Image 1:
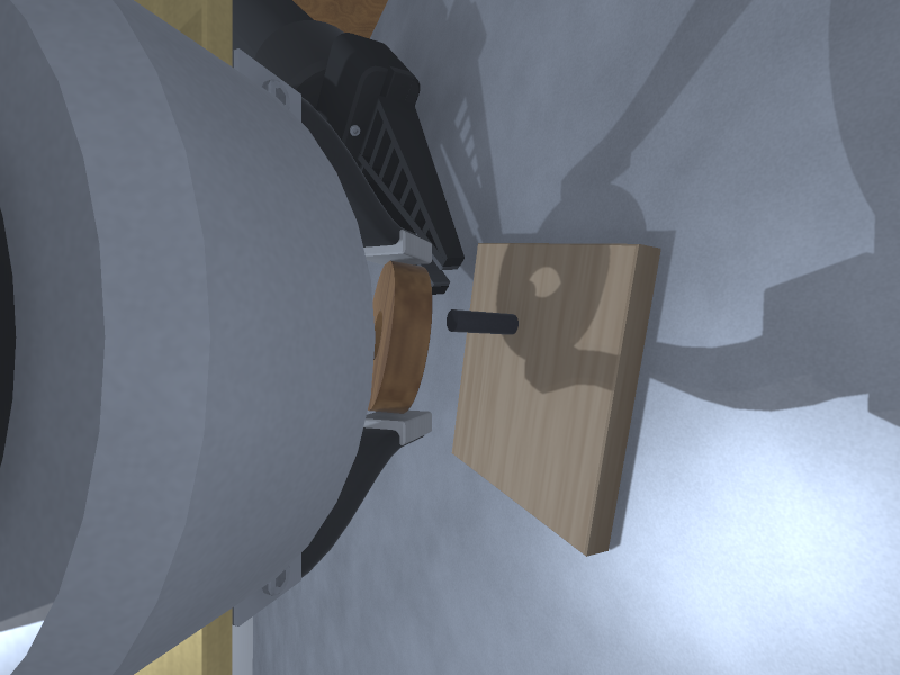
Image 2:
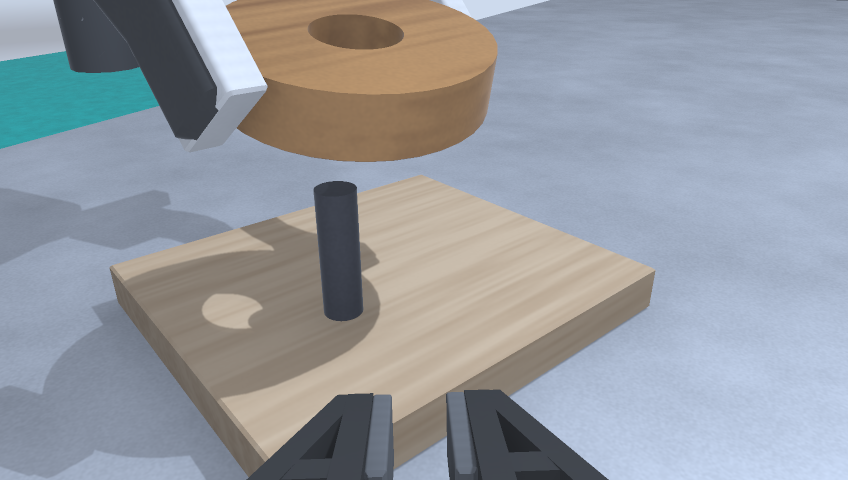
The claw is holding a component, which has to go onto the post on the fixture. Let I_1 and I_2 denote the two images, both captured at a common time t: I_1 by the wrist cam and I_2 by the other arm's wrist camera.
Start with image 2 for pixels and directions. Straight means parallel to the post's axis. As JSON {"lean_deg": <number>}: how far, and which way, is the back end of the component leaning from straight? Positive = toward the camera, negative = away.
{"lean_deg": 13}

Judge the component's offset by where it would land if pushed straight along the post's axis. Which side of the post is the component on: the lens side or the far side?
the far side

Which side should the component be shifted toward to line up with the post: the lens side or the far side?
the lens side

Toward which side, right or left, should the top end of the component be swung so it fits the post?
left

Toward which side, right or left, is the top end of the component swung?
right

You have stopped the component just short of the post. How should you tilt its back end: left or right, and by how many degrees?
Left, 4°

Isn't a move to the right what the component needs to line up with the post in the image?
No

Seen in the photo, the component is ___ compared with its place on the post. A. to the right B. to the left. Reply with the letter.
A
